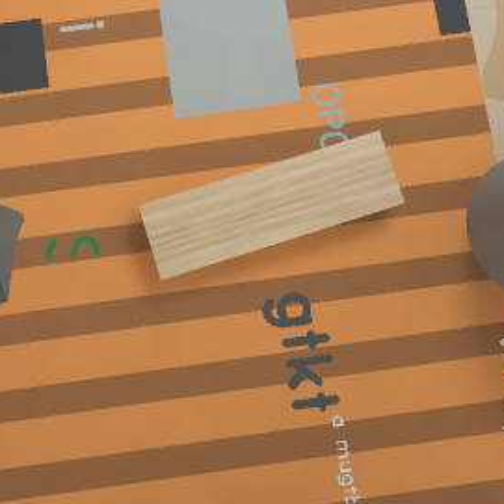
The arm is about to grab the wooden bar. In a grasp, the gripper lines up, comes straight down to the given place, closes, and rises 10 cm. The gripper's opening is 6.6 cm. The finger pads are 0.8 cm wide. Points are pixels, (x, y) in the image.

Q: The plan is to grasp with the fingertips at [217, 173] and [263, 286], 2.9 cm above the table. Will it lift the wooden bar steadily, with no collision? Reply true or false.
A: false
